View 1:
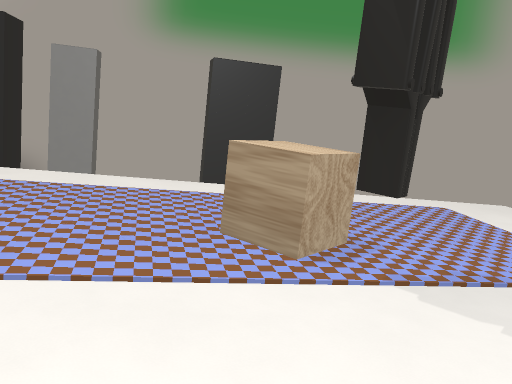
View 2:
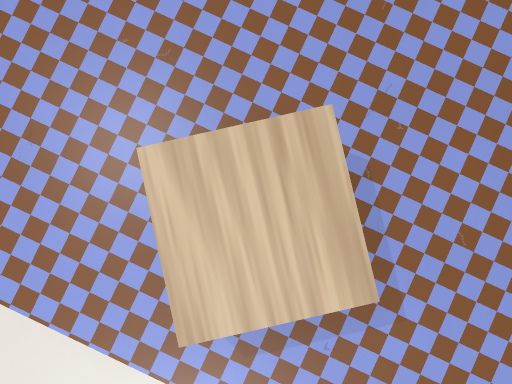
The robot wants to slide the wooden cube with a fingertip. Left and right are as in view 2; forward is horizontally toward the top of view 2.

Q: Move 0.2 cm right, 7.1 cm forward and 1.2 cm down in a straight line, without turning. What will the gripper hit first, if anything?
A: The wooden cube
